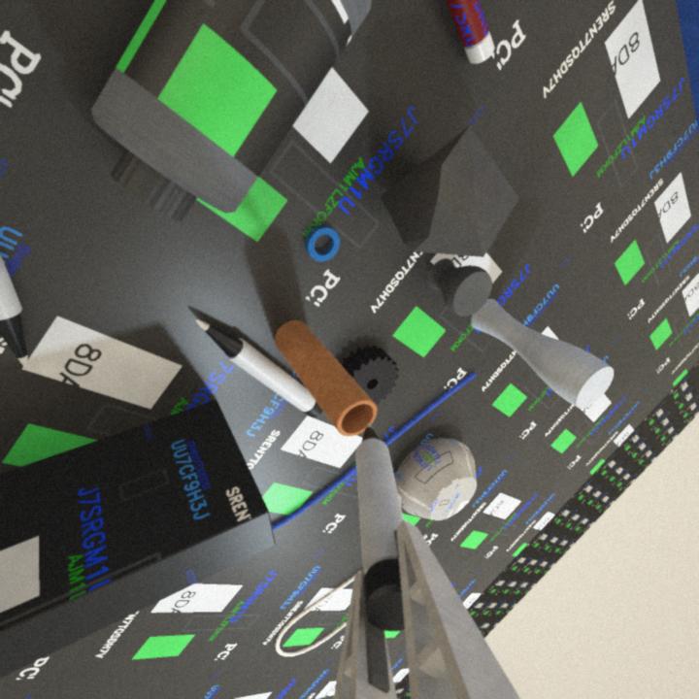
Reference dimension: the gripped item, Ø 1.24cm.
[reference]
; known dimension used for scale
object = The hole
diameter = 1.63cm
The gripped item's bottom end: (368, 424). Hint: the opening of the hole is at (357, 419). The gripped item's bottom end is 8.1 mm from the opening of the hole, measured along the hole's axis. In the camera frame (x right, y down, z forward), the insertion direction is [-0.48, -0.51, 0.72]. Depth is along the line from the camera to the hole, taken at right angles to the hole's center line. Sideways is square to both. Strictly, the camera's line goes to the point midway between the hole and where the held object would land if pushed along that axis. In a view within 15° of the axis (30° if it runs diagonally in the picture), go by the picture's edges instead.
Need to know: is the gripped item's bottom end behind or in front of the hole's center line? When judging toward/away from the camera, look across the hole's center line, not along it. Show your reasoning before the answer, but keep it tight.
Leading end at (368, 424), hole at (357, 419)
Gap along the axis ≈ 8.1 mm
Pushed straight in, it lands at (358, 413)
Its miss has a component of 3.7 px toward the viewer
Scale that way ≈ 1.43 px/mm
Offset = 3.7 / 1.43 = 2.6 mm
Final answer: In front
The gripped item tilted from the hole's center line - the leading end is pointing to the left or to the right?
Right
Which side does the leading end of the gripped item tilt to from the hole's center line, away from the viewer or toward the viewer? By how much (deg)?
Away, 32°
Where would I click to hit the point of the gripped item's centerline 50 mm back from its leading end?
(376, 486)
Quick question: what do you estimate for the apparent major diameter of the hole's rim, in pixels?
37 px
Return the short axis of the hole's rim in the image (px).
23 px
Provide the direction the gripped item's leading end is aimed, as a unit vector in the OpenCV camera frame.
[-0.02, -0.24, 0.97]
